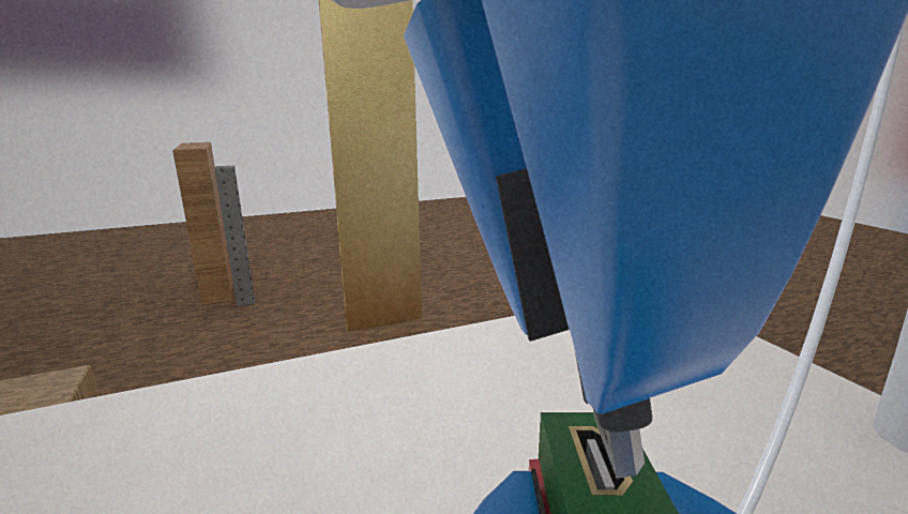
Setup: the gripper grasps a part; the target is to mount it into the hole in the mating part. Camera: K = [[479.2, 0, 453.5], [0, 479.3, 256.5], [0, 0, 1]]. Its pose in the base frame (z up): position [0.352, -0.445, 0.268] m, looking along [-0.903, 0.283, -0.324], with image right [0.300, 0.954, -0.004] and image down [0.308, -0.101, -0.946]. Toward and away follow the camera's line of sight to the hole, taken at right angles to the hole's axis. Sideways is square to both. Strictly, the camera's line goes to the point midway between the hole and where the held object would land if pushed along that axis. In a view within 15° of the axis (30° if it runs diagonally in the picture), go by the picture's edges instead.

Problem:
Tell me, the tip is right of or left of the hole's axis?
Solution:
Right
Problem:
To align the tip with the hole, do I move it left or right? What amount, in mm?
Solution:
Left, 2.7 mm
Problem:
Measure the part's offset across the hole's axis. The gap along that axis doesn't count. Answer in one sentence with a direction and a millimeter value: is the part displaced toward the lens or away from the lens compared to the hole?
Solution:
It is displaced 2.7 mm toward the lens.
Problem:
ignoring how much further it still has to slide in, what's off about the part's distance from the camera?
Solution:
it's too close
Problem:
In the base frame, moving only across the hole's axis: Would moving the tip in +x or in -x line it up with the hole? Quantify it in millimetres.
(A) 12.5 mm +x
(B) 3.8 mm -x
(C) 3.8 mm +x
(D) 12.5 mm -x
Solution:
B
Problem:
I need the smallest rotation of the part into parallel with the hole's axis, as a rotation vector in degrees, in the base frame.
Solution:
[-11, 5, -1]
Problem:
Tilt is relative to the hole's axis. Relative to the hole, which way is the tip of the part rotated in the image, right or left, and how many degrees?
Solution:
Right, 12 degrees
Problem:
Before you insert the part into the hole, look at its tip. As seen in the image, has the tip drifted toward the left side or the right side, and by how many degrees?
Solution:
The right side, 12 degrees
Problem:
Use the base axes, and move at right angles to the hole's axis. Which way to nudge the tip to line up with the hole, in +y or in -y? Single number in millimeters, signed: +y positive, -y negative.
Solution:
-0.4
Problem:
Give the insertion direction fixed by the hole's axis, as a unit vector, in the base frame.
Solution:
[0.05, -0.01, -1.00]
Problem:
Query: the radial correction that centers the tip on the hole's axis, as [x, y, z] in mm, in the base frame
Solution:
[-3.8, -0.4, -0.2]
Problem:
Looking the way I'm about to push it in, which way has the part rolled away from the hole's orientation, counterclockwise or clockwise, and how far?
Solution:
Clockwise, 2°.
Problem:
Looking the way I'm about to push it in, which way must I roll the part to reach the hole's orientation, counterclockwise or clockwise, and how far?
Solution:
Counterclockwise, 2°.
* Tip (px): [619, 444]
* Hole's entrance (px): [600, 457]
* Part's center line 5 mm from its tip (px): [615, 416]
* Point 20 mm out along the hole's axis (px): [610, 346]
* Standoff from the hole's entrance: 5.1 mm
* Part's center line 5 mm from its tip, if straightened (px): [622, 416]
